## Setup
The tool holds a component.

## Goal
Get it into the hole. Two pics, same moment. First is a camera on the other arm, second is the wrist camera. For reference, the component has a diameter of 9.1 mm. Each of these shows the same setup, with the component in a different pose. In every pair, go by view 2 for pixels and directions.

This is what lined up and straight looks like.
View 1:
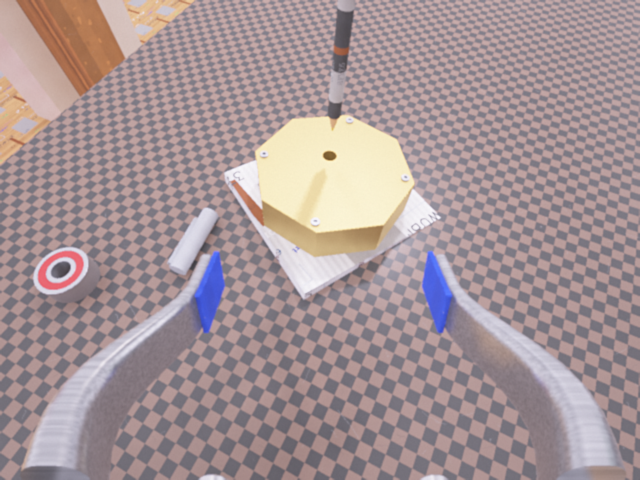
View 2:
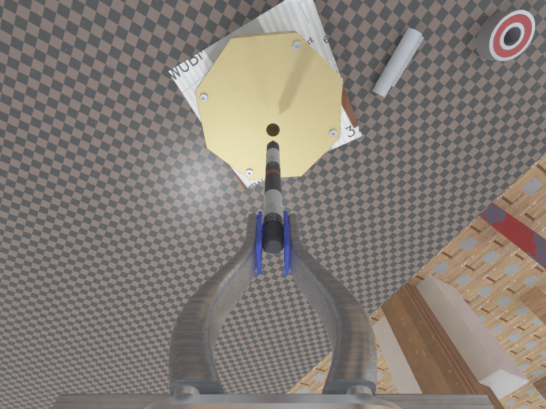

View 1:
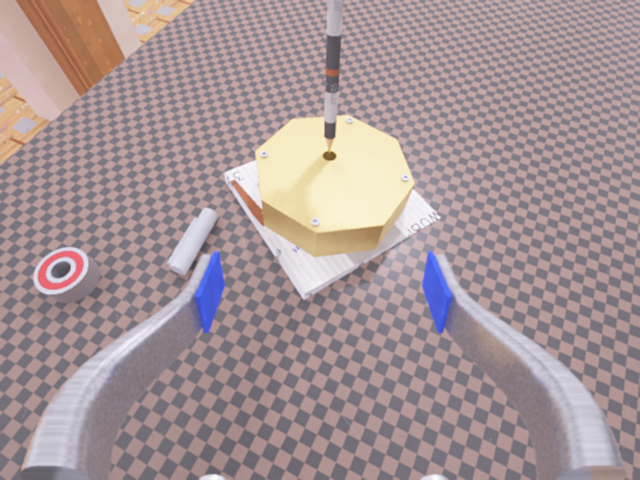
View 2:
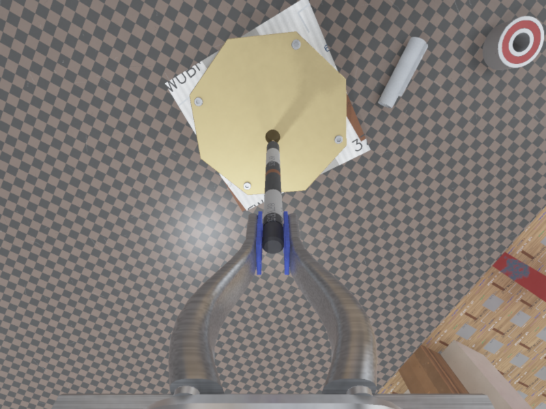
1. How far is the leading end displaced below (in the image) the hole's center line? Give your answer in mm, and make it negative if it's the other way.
2.3

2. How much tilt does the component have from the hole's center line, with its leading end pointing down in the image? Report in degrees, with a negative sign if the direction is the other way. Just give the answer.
-12

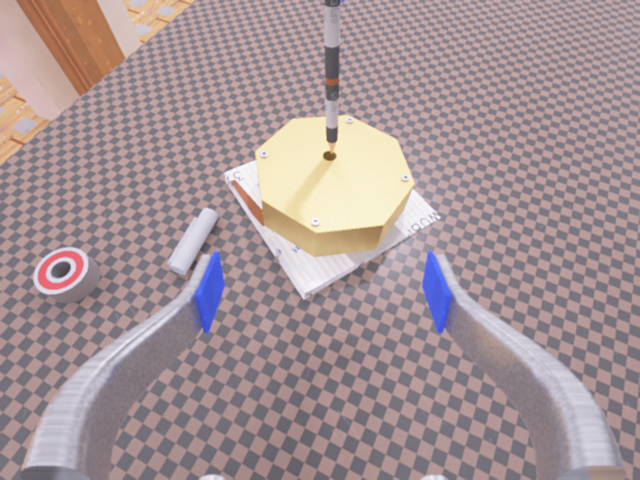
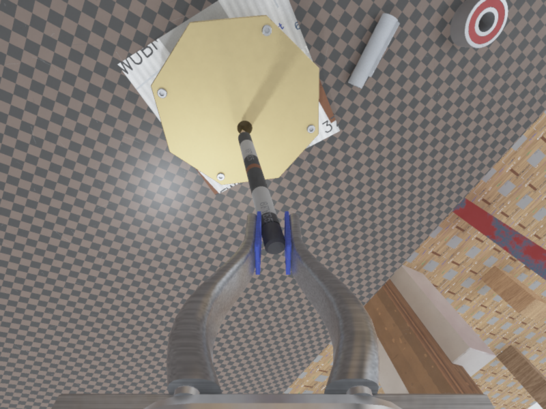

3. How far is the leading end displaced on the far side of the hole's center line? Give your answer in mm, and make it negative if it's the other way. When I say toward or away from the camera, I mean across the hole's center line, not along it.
1.1

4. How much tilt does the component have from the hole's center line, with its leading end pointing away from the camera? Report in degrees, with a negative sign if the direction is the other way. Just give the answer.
-5

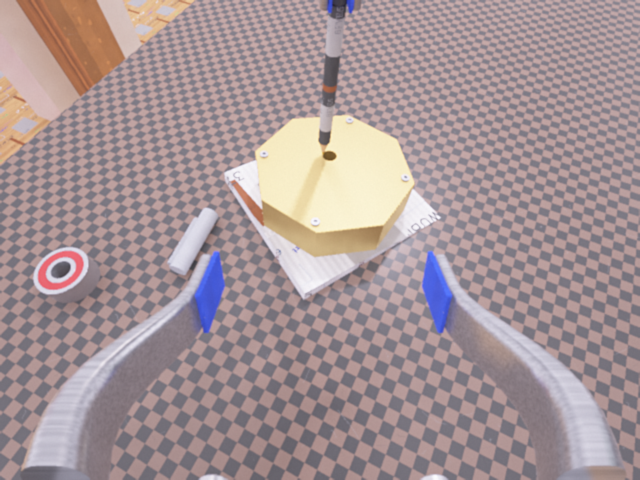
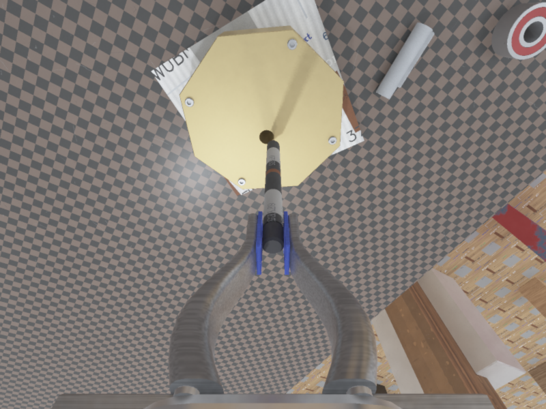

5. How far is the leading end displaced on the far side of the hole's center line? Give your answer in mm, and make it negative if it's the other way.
1.7

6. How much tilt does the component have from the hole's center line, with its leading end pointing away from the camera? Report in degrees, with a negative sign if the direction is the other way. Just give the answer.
2

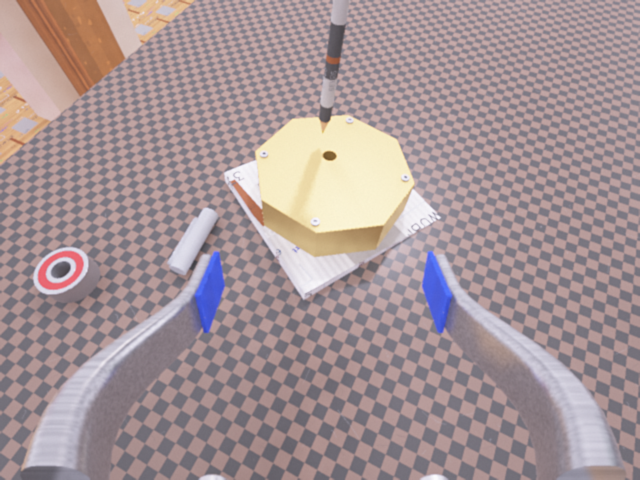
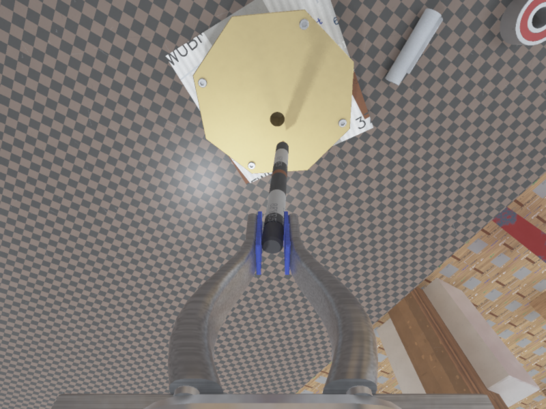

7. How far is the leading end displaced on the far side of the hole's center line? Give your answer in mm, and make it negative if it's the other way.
13.4

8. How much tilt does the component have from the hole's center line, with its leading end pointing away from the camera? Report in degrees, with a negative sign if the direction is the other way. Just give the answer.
0
